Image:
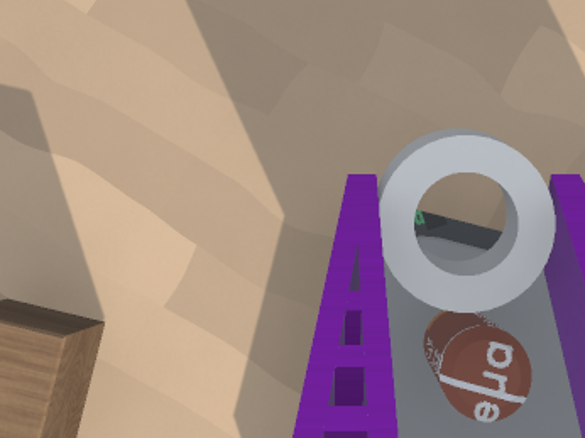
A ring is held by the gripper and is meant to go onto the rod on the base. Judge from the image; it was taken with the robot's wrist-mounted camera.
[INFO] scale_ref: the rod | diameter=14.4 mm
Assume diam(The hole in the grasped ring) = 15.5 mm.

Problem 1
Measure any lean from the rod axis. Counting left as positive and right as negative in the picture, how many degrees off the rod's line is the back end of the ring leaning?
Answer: -3°

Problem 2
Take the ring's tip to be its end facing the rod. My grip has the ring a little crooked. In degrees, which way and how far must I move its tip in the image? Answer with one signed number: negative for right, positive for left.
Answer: -3°

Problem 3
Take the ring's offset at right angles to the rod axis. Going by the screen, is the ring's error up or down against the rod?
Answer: The error is up on the screen.

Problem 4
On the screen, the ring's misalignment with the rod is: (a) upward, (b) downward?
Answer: (a) upward

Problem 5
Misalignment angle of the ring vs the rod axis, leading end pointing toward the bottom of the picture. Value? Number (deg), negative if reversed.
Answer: -12

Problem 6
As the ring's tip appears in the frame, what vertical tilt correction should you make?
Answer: Tip tilted down

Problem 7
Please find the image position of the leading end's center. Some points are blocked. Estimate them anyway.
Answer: (457, 212)

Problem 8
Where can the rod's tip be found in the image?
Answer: (486, 375)

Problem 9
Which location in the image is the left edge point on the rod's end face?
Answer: (453, 374)

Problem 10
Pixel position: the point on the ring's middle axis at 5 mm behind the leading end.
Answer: (462, 218)

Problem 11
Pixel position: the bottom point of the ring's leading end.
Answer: (457, 295)

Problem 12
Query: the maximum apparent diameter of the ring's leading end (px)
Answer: 168

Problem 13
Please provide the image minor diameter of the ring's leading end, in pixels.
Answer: 166

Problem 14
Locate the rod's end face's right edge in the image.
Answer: (520, 375)

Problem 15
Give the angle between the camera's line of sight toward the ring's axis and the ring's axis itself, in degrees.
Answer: 13

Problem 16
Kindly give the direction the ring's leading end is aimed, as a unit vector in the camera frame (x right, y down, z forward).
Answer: [0.00, -0.01, 1.00]

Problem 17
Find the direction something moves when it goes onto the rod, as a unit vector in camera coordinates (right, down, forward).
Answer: [0.05, 0.20, 0.98]

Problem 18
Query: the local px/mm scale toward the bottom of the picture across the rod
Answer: 6.7

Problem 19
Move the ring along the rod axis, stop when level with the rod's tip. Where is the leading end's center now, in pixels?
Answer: (455, 212)

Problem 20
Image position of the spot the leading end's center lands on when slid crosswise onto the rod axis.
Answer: (489, 377)

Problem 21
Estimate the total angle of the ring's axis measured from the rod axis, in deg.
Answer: 12
